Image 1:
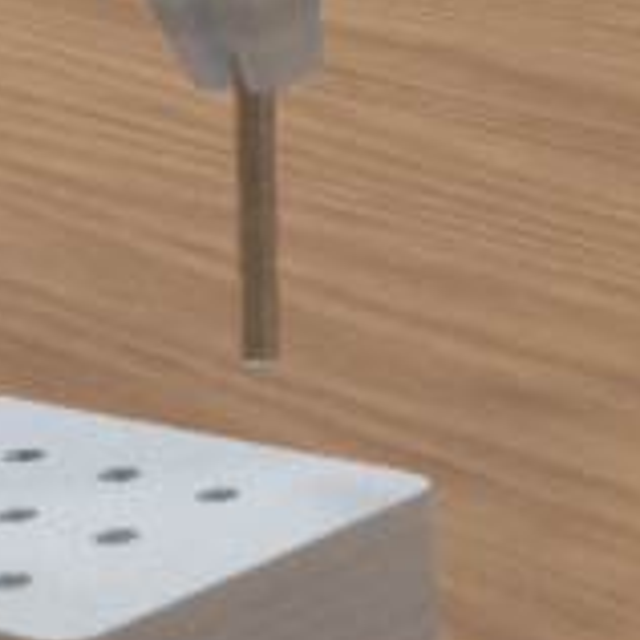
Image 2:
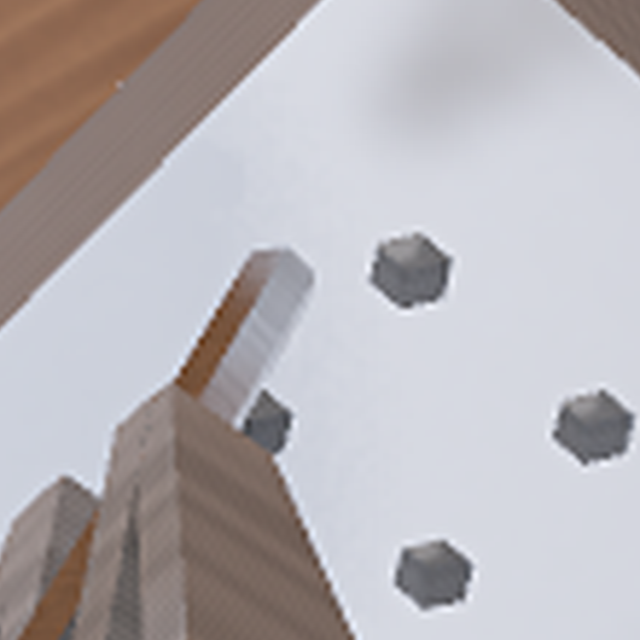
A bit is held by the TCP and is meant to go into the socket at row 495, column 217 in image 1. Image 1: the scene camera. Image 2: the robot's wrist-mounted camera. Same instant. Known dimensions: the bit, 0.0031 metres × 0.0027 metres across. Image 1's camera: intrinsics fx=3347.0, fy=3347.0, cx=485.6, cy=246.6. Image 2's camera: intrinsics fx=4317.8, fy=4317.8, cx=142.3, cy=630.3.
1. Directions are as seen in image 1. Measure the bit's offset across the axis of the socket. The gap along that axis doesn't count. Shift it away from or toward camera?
Toward
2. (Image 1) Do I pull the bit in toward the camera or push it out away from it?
Pull it in toward the camera, 4.5 mm.
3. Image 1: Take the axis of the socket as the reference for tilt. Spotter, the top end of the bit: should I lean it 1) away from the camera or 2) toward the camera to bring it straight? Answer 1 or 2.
2
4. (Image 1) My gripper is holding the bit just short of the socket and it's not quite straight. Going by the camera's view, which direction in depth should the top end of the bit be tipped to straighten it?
Toward the camera
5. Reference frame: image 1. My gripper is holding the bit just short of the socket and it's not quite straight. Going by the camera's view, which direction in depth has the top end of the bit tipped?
Away from the camera
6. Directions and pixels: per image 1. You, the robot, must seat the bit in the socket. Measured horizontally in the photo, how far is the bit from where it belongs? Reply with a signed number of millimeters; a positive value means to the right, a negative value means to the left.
+3.8 mm
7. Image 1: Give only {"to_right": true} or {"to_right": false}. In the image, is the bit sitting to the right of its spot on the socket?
{"to_right": true}
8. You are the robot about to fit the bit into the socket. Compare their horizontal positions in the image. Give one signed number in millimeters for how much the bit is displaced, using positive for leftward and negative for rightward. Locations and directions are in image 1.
-3.8 mm
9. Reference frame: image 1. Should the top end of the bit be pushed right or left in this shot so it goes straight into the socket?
Left.
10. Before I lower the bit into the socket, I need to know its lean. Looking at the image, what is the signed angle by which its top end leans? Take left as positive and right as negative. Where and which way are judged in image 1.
-3°
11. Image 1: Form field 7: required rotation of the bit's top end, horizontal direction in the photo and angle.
Left, 3°
